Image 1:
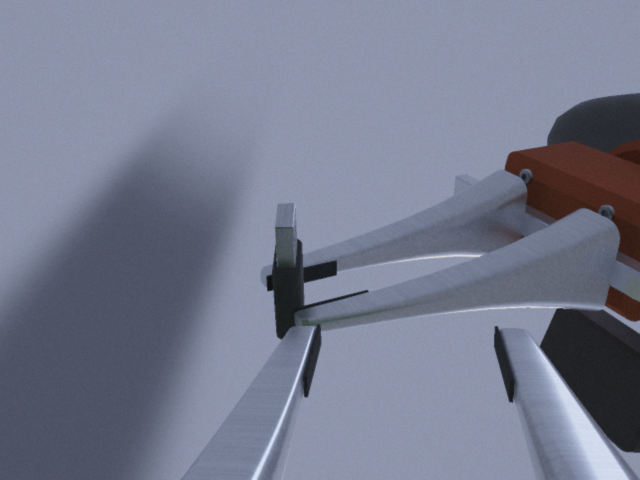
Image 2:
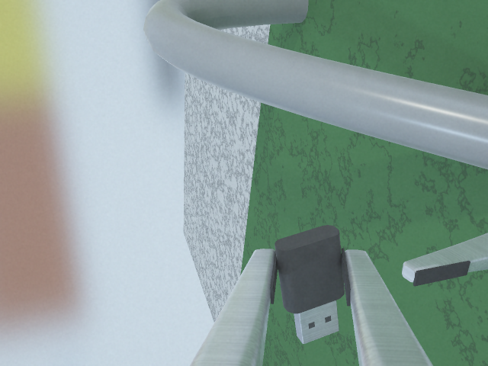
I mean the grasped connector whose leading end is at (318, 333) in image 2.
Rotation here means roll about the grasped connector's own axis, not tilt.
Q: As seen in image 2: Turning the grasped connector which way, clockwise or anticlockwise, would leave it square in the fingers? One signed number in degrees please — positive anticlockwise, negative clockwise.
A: -27
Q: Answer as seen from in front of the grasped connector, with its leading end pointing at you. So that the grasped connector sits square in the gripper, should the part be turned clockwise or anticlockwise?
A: anticlockwise
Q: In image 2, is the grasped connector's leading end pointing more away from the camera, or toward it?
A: away
